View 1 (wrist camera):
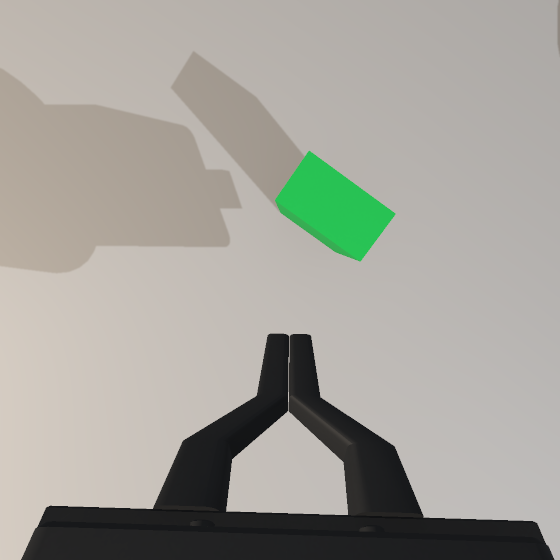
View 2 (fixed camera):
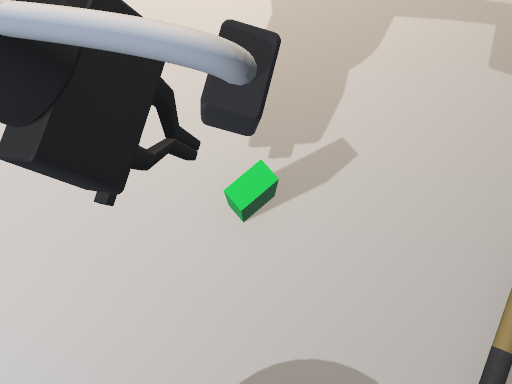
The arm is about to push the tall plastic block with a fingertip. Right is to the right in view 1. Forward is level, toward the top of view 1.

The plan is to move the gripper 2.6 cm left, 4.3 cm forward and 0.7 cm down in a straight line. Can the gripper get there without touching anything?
Yes
